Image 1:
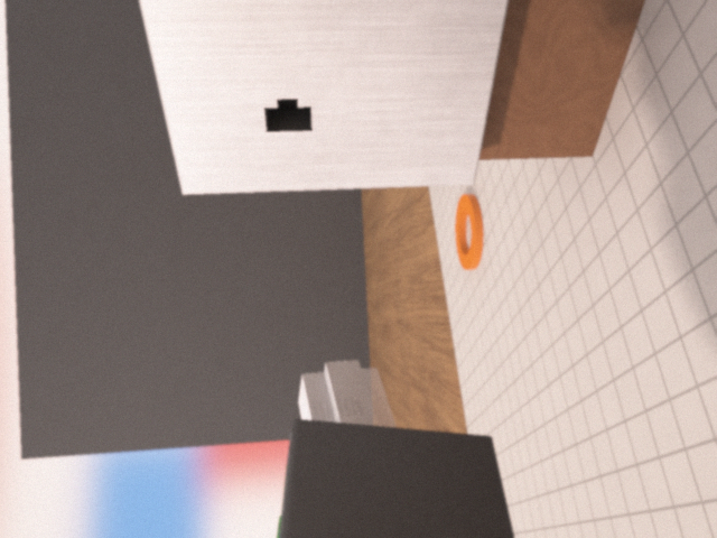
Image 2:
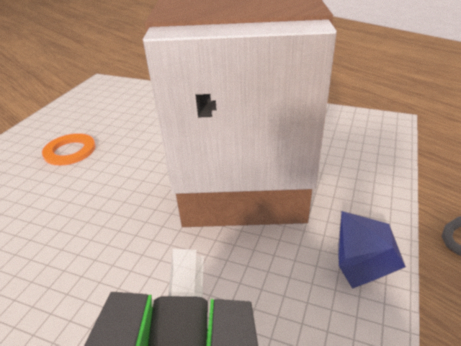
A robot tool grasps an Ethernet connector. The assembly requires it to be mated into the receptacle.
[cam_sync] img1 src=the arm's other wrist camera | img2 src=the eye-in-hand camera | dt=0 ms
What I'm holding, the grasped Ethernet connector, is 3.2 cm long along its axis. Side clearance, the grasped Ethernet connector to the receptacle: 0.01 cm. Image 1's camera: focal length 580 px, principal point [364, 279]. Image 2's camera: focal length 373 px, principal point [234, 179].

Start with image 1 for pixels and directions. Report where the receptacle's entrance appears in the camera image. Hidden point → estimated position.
[288, 119]
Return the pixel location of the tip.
[337, 383]
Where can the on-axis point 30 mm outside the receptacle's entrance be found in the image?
[289, 186]
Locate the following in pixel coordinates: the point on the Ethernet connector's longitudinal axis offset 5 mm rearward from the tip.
[344, 410]
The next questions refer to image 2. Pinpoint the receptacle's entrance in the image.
[204, 105]
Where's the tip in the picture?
[184, 259]
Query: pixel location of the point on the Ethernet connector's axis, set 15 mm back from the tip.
[181, 309]
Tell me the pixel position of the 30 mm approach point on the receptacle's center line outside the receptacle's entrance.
[199, 142]
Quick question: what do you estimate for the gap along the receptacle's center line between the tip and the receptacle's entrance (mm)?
82
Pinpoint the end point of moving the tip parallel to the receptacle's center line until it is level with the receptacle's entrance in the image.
[201, 119]
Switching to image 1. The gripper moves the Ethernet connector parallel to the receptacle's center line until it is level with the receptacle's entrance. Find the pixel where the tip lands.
[316, 124]
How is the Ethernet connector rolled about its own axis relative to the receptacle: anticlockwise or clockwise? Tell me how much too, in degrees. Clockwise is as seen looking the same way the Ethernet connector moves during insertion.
8° clockwise
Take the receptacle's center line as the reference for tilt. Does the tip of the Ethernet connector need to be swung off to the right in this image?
Yes.
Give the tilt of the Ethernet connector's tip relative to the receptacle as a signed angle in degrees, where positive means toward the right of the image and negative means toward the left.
-8°
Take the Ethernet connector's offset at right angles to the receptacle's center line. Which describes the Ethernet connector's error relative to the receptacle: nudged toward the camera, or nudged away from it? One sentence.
It's nudged away from the camera.
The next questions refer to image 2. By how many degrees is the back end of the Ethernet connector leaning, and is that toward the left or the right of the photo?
3°, toward the right.
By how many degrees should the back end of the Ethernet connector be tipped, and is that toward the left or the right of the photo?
3°, toward the left.
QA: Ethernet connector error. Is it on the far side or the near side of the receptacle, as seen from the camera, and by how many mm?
Far side, 7 mm
